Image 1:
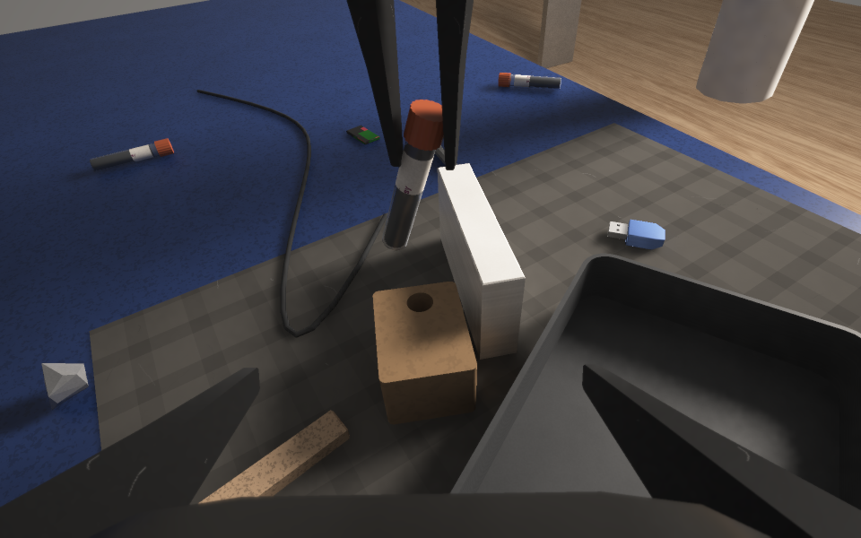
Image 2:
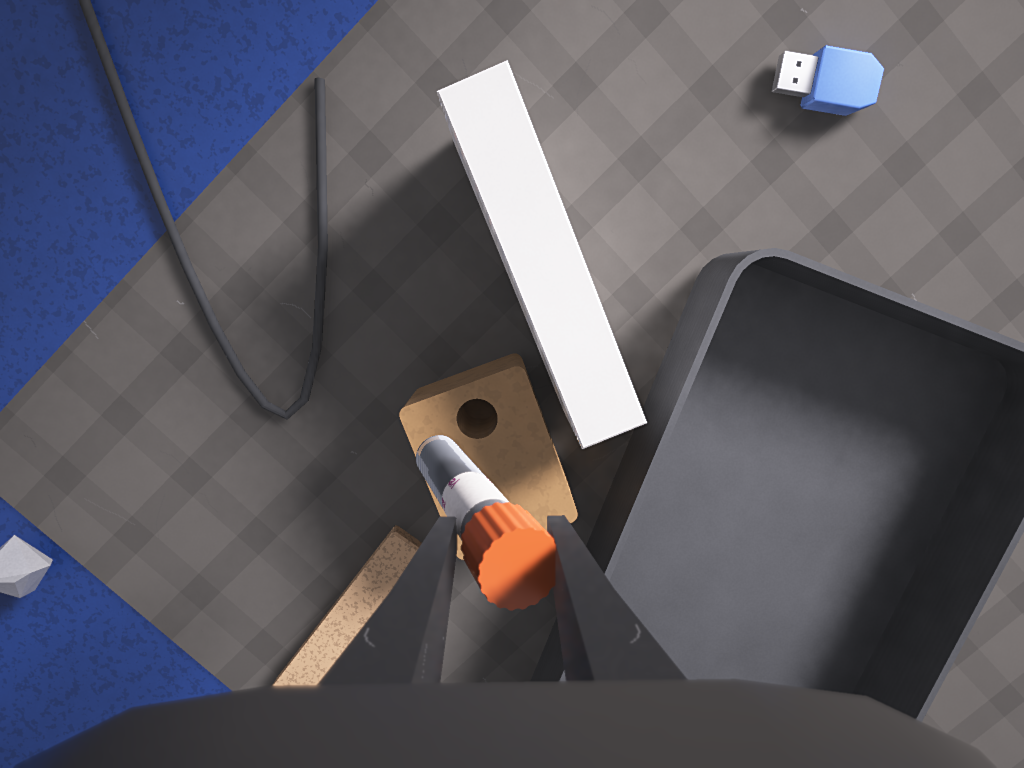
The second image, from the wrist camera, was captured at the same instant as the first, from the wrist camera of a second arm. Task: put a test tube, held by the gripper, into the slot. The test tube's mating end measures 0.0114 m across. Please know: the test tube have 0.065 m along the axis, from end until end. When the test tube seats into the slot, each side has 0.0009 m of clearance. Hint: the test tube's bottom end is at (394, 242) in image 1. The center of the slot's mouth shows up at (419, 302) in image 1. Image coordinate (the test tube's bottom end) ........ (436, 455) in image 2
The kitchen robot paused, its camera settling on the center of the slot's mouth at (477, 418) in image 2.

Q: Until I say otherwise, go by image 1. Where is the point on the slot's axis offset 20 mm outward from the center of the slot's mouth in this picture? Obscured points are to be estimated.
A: (417, 272)
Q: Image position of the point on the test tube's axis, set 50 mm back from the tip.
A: (420, 147)
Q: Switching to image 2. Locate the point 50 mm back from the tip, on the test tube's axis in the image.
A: (493, 531)
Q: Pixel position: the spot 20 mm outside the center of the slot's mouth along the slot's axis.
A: (474, 434)
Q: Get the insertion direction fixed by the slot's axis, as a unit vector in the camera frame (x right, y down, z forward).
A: [-0.02, -0.17, 0.98]
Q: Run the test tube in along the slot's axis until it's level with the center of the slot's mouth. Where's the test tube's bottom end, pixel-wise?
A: (449, 421)
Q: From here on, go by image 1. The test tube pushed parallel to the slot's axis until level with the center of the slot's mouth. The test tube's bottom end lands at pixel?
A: (402, 301)
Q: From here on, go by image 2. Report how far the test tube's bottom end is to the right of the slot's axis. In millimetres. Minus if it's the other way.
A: -9.0
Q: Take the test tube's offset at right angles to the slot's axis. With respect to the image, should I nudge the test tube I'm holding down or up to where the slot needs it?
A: up
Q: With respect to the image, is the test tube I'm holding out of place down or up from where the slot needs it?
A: down
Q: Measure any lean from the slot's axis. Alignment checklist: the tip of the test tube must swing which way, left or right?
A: right
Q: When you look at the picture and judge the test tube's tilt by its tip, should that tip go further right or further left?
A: The tip should go further right.
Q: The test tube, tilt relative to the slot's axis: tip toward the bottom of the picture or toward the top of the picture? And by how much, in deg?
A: up, 0.8 degrees
